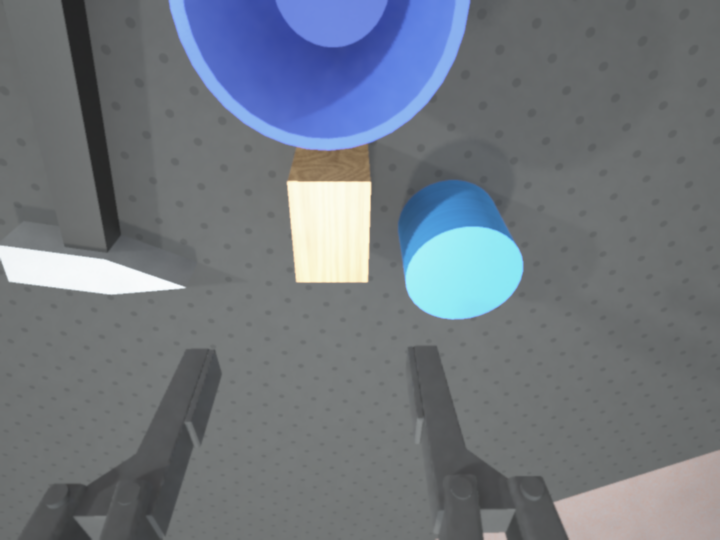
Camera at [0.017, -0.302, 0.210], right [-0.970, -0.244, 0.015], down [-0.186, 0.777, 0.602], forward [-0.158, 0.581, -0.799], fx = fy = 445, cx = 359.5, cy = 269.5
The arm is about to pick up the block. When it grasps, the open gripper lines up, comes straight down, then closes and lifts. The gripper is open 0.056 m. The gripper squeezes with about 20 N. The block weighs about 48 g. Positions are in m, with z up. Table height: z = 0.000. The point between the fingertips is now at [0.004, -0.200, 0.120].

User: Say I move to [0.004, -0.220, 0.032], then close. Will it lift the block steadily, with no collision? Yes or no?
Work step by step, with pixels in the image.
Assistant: Open fingertips: [270, 175] and [400, 174]
Their height above the table: 0.032 m
Way in: clear.
The fingers overlap it by 0.016 m from their tips.
Width at the pads: 0.032 m
Once gripped, the pads press on it head-on.
Weight: about 48 g
Center of mass: [332, 208], 0.022 m horizontally from the middle of where it's gripped
The pads can hold that.
Answer: Yes

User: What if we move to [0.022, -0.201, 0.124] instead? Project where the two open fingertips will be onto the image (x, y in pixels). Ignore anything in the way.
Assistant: [150, 361] and [348, 359]

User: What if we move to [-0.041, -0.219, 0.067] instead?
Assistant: [373, 242] and [518, 240]
